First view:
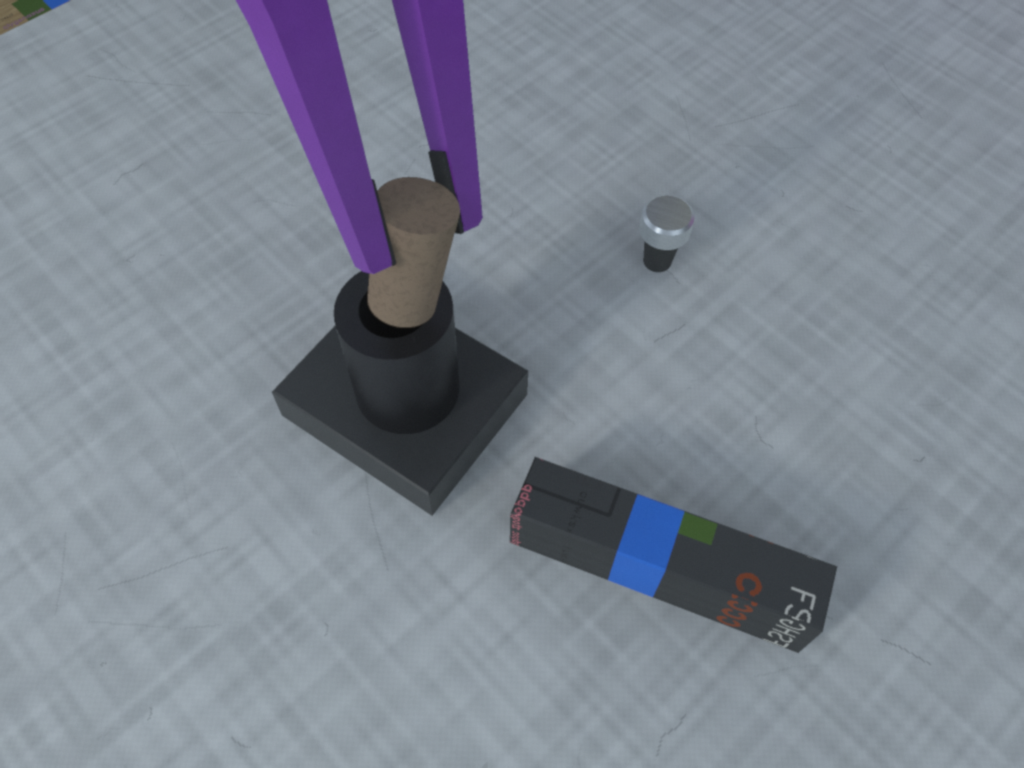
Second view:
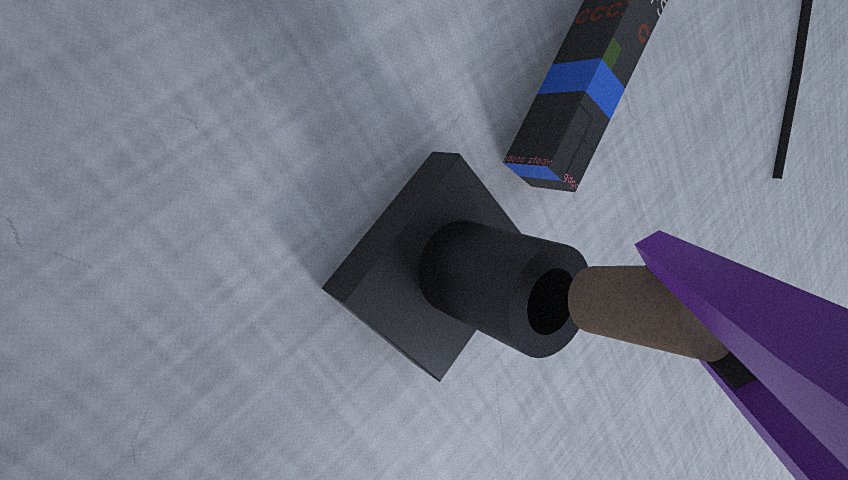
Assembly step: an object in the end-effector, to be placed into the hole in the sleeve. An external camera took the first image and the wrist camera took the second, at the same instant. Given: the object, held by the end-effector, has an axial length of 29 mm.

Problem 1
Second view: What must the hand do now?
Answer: Tilt the object's back end 9° toward the bottom of the picture and 11° away from the viewer, pivoting on its tip. Shift the object 3.8 mm toward the bottom of the picture and 3.2 mm toward the viewer. Then slide it straight in.
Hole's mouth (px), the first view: [393, 308]
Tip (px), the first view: [402, 301]
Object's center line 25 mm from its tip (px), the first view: [415, 220]
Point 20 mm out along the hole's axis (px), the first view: [384, 257]
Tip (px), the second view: [593, 299]
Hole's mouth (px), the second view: [552, 301]
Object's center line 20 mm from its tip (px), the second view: [668, 307]
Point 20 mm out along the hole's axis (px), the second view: [623, 328]
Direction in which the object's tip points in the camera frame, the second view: [-0.44, 0.02, 0.90]
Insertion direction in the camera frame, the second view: [-0.55, -0.18, 0.82]
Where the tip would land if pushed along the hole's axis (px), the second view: [565, 289]
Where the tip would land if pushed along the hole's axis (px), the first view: [405, 322]
